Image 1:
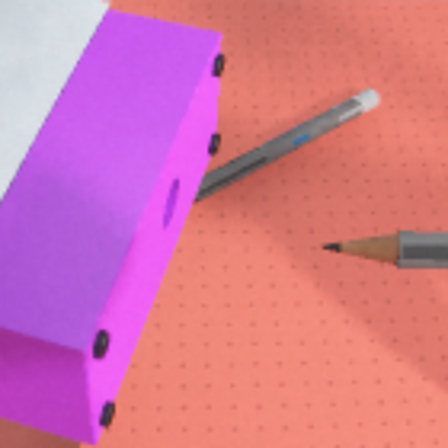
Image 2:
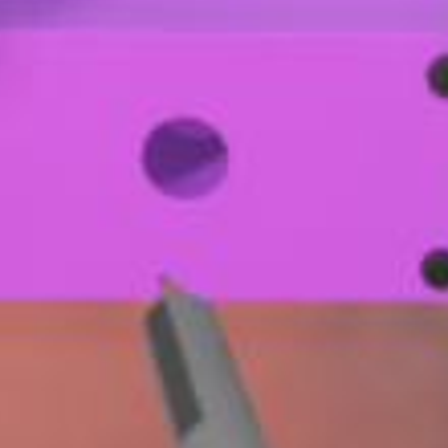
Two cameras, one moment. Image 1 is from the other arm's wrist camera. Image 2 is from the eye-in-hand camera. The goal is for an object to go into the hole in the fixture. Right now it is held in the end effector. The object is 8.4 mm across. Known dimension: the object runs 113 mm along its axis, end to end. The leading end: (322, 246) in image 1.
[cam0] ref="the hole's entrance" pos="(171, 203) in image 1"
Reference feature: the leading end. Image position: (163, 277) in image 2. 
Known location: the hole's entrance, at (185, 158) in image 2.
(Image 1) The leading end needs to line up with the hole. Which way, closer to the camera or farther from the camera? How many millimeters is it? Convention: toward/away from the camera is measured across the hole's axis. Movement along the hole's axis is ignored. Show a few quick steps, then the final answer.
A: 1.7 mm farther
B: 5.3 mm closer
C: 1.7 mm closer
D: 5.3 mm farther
Image 1: leading end at (322, 246), hole at (171, 203)
Image 2: leading end at (163, 277), hole at (185, 158)
Let g be the gap along the axis, d the offset away from image 1's camera, and s the offset downward in image 1
s ≈ 1.5 mm
In image 1 it looks 35.1 mm out along the axis: 0.98 g + 0.19 d = 35.1
In image 2 it looks 0.4 mm across the axis (right is positive): 0.78 d - 0.62 s = 0.4
Solving: g = 35.5 mm, d = 1.7 mm
=> C
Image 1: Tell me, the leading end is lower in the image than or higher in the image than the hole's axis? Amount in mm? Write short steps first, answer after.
Leading end at (322, 246), hole at (171, 203)
Gap along the axis ≈ 35.4 mm
Pushed straight in, it lands at (170, 210)
Its miss has a component of 6.6 px down in the image
Scale that way ≈ 4.39 px/mm
Offset = 6.6 / 4.39 = 1.5 mm
=> 1.5 mm lower
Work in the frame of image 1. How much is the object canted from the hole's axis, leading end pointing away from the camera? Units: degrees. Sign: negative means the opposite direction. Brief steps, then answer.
If it were straight, the object would be seen about 88° from end-on
It's seen about 91° from end-on
Its back end leans 91 - 88 = 3° farther from the camera, so its leading end points closer to the camera
=> -3
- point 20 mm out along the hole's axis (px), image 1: (256, 224)
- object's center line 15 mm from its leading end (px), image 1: (388, 249)
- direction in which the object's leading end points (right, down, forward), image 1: [-0.99, -0.04, 0.11]
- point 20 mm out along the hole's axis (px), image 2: (174, 212)
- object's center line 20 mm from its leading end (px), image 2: (183, 337)
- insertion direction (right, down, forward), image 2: [0.00, -0.42, 0.91]
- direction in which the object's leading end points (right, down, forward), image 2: [-0.19, -0.35, 0.92]
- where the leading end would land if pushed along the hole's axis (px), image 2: (184, 174)
